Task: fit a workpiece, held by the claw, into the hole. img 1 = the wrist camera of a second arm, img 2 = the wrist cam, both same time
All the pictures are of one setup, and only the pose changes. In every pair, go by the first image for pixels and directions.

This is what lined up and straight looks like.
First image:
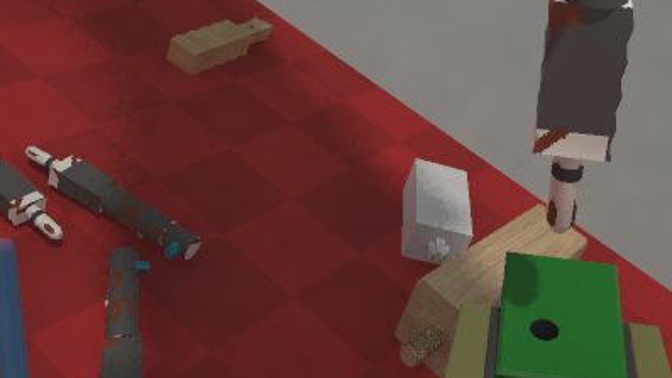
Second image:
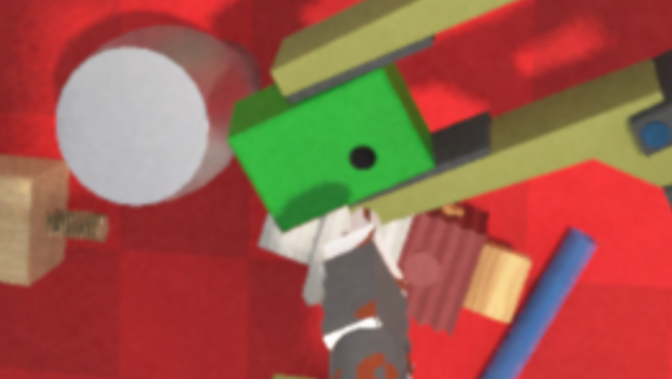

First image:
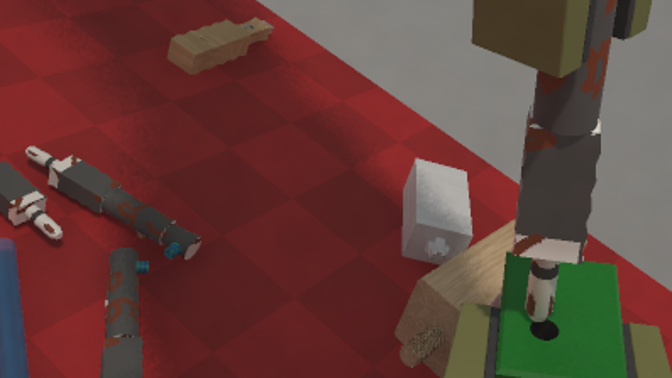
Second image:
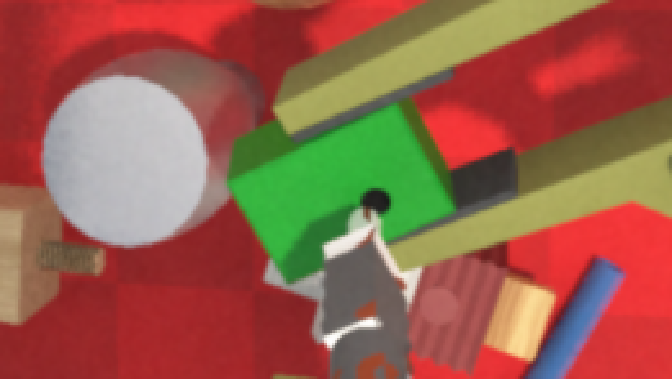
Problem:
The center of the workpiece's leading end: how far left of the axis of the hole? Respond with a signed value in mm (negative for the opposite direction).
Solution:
1

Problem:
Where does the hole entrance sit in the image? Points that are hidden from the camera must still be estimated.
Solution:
(544, 329)

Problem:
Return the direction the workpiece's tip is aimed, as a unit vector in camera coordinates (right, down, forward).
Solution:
[-0.06, 0.89, 0.45]

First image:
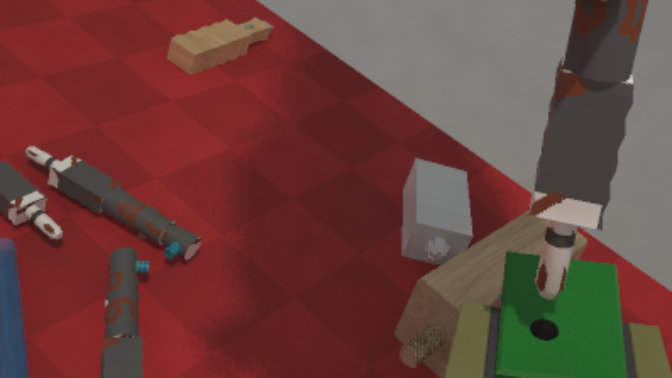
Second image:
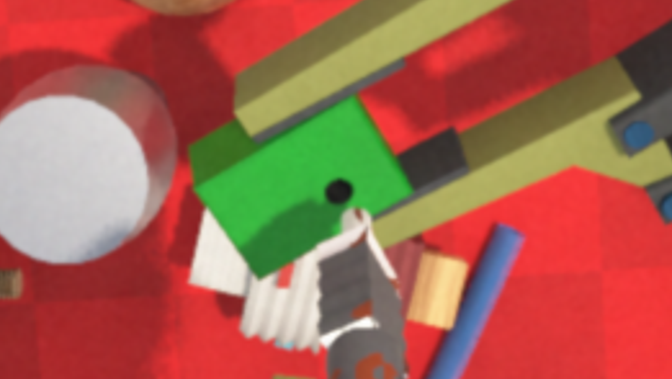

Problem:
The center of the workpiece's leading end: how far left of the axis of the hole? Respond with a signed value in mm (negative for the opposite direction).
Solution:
0

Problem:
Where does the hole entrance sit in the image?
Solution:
(544, 329)

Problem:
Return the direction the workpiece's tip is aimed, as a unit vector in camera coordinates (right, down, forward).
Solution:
[-0.15, 0.93, 0.33]
